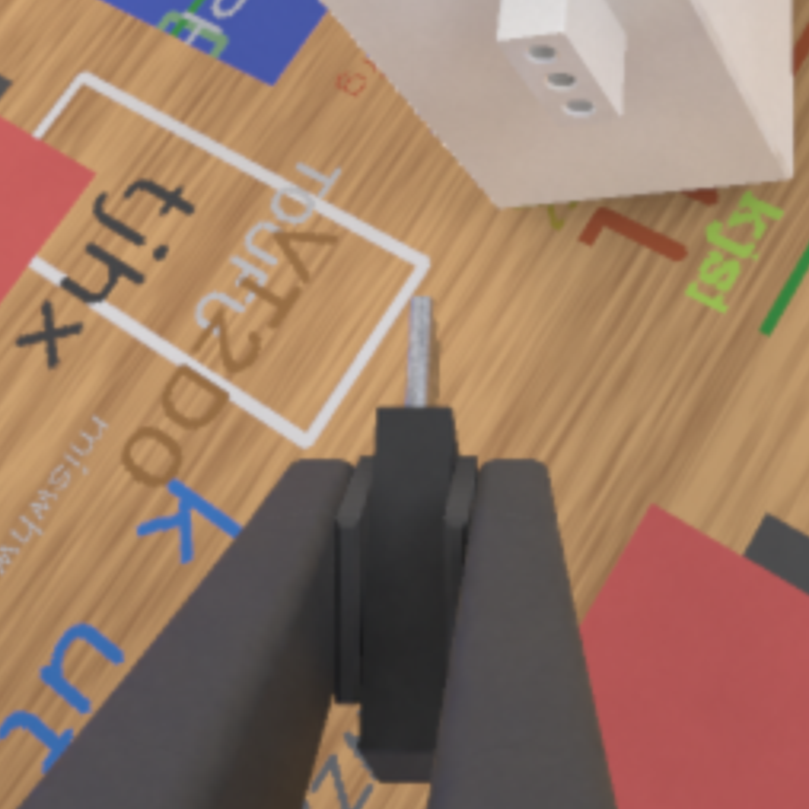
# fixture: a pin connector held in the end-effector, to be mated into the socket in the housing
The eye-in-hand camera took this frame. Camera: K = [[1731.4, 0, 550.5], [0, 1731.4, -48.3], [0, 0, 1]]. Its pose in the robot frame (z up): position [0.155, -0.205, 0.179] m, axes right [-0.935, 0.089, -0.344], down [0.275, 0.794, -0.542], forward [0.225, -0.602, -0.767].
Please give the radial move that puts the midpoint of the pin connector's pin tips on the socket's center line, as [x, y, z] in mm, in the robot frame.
[-10.1, 1.7, -1.8]
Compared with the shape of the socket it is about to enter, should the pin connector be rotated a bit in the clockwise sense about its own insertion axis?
No
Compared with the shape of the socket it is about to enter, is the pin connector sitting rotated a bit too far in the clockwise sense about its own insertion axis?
Yes
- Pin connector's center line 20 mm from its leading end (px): (415, 561)
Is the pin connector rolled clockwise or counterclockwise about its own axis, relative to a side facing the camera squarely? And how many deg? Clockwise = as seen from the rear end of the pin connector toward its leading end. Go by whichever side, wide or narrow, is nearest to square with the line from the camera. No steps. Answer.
4° counterclockwise
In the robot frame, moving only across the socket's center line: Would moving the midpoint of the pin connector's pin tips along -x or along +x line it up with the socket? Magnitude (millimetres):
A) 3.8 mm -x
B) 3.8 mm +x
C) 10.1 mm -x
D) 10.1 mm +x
C
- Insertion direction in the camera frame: [0.07, -0.83, 0.56]
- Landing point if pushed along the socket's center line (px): (452, 85)
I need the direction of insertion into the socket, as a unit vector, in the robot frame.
[-0.17, -0.99, 0.00]
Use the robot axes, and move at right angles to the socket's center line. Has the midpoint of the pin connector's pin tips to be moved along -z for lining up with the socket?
Yes
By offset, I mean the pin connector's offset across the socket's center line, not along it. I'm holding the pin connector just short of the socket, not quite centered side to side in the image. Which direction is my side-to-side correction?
Rightward.
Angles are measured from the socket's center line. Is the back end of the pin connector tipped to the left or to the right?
right
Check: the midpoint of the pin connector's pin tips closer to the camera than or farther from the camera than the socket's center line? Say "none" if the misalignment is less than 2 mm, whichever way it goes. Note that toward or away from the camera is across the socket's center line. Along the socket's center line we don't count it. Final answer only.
Farther
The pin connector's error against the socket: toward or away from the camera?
Away
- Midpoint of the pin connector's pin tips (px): (425, 321)
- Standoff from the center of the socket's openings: 23.4 mm
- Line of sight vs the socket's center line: 60°
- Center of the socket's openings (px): (561, 82)
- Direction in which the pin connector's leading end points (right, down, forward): [0.00, -0.84, 0.54]
